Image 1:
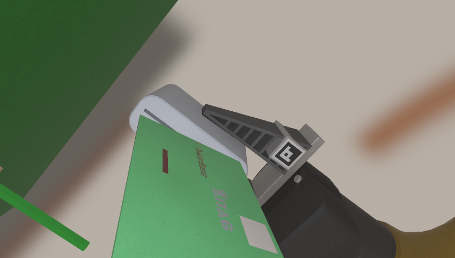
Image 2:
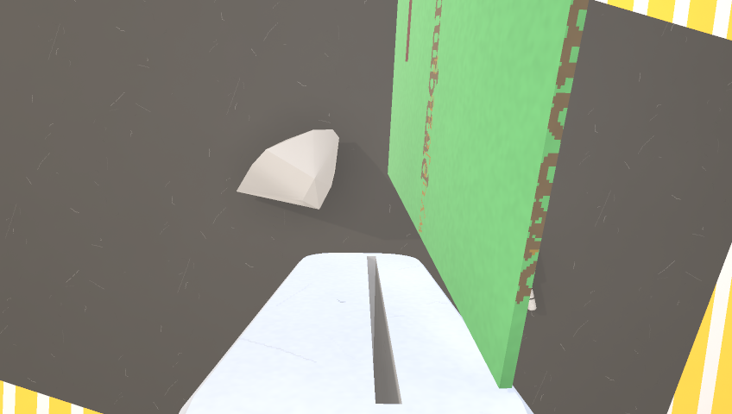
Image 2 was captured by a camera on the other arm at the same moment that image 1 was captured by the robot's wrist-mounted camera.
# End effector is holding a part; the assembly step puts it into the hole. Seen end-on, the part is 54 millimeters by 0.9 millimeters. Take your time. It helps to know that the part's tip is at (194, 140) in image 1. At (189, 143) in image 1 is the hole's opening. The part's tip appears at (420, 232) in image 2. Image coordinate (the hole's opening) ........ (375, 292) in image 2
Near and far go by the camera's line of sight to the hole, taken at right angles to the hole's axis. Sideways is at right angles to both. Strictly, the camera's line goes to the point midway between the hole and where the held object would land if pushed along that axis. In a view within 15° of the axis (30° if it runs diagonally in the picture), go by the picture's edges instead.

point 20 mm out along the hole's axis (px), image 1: (182, 159)
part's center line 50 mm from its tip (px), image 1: (211, 221)
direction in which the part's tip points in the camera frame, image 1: [-0.21, -0.45, 0.87]
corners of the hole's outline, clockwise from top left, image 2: (366, 256), (375, 256), (401, 399), (375, 398)
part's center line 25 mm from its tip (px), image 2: (439, 19)
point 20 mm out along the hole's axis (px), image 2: (378, 137)
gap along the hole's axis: 8.0 mm
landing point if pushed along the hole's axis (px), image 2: (418, 293)
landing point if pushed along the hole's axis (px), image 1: (196, 135)
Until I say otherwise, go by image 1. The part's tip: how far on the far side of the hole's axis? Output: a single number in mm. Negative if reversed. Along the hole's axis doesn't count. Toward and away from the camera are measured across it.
-5.4
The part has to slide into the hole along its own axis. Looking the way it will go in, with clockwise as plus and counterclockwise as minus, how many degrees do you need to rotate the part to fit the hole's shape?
+5°
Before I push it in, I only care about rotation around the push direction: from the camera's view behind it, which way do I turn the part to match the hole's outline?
Clockwise
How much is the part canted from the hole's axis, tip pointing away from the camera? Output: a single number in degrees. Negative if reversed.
-3
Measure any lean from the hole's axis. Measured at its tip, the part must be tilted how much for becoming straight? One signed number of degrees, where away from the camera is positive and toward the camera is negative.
+3°
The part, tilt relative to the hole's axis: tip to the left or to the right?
left
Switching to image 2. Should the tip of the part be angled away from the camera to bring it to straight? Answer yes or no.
no
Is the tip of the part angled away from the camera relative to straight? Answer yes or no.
yes
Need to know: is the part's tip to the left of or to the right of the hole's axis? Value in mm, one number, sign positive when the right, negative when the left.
+5.6
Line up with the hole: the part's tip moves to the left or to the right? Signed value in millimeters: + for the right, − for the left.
-5.6
